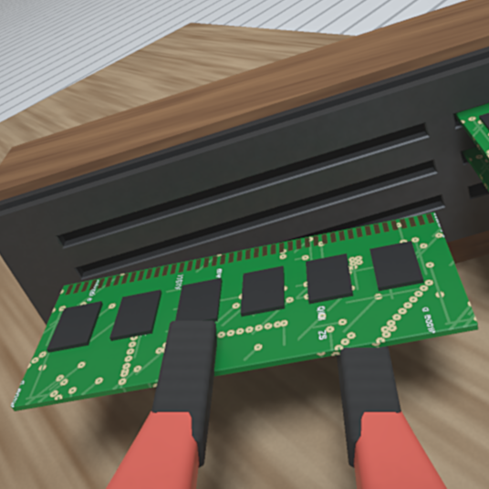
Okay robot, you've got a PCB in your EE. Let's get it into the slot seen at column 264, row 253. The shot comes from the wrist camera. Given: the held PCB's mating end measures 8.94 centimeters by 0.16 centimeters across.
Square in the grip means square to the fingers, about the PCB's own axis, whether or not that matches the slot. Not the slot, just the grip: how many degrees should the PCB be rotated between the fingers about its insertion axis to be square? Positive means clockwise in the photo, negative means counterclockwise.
13.8°
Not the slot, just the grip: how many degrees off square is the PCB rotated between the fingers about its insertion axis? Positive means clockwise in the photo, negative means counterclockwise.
-13.8°
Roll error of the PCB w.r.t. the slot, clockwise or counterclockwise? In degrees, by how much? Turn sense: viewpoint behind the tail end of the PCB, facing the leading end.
3.9° clockwise
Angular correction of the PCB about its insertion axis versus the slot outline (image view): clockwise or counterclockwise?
counterclockwise
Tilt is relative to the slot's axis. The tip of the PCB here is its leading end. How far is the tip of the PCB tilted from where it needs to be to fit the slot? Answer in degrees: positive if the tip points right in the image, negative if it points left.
+3.3°
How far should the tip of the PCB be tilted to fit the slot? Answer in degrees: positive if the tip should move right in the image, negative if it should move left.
-3.3°
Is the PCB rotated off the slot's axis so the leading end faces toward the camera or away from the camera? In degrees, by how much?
1.1° toward
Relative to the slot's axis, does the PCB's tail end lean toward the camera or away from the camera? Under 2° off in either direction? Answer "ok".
ok
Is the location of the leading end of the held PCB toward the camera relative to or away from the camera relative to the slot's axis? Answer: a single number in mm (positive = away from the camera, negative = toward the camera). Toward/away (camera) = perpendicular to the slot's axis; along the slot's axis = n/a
-6.4
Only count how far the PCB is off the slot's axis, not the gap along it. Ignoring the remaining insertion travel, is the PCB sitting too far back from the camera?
No.
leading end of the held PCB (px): (243, 252)
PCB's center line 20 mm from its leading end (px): (239, 311)
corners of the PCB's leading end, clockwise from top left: (72, 283), (424, 213), (425, 219), (75, 288)
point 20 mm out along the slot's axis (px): (268, 307)
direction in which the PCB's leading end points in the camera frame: [0.00, -0.48, 0.88]
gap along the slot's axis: 7.8 mm
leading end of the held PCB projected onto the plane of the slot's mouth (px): (243, 233)
